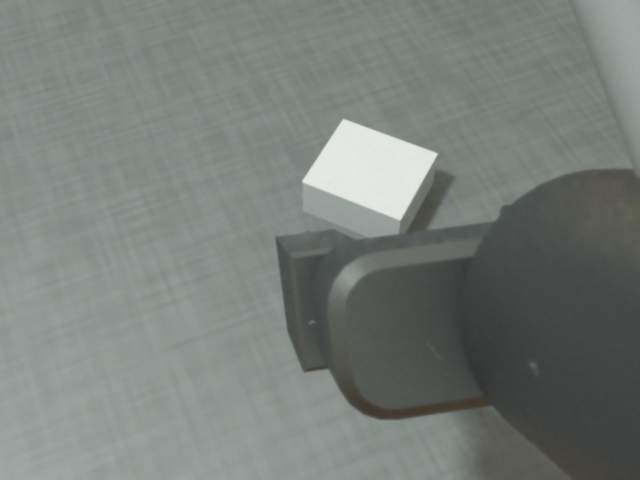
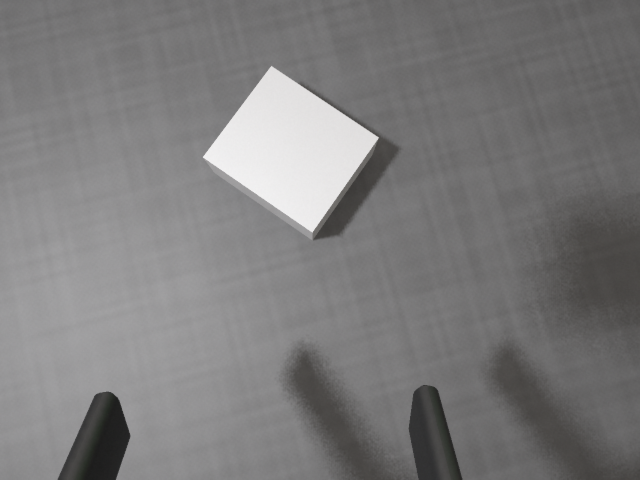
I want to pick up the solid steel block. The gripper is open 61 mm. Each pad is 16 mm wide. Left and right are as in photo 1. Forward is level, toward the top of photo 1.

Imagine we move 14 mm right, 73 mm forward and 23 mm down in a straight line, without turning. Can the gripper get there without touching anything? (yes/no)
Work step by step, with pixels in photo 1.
Path of the gripper's tip: [410, 241] to [430, 124]
Height above the table: 71 mm to 48 mm
Nothing is in the way.
Answer: yes
